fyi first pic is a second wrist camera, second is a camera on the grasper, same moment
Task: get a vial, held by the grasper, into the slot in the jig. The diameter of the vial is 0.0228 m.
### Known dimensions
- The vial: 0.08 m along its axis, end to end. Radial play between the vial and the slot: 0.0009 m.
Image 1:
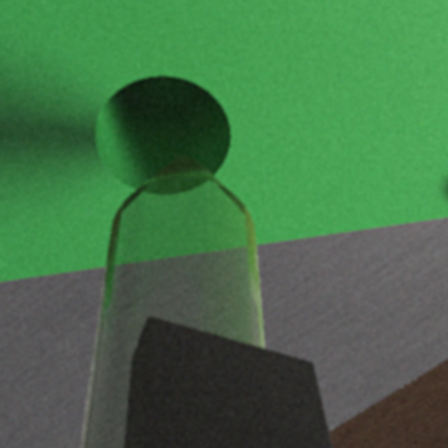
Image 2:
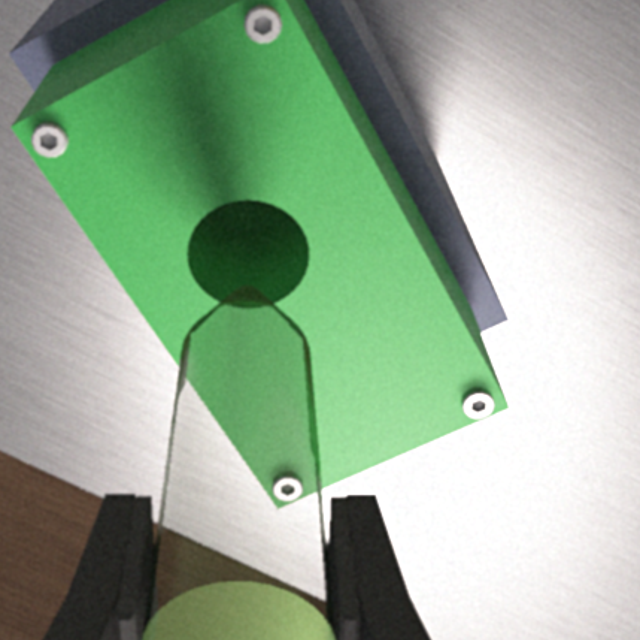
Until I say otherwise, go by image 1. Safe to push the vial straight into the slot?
Not yet. Shift the vial 4.1 mm to the left and 1.4 mm toward the viewer. Then guide it straight in.
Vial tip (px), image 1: [184, 170]
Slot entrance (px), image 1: [163, 136]
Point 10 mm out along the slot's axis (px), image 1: [161, 165]
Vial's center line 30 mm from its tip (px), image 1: [181, 276]
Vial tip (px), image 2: [247, 298]
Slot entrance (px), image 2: [248, 255]
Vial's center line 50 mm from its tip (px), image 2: [242, 478]
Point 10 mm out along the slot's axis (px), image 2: [247, 280]
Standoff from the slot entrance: 9.0 mm
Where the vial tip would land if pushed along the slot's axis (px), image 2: [247, 274]
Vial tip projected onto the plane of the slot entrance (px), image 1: [185, 144]
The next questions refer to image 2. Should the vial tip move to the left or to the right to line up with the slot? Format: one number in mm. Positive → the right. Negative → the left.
0.0
